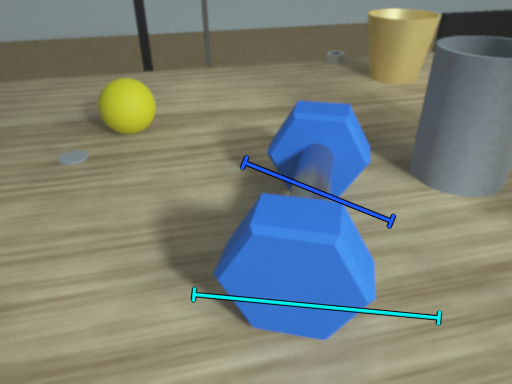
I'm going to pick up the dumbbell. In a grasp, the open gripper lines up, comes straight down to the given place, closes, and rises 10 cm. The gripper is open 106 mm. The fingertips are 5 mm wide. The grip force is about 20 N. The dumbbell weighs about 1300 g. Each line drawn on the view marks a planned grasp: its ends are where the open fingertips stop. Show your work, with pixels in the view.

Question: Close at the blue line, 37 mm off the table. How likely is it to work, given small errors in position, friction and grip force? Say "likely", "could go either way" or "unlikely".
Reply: Open fingertips: [244, 162] and [391, 221]
Way in: clear.
The fingers overlap it by 8 mm from their tips.
They meet a corner or a slope.
That's too steep for friction to hold.
Answer: unlikely
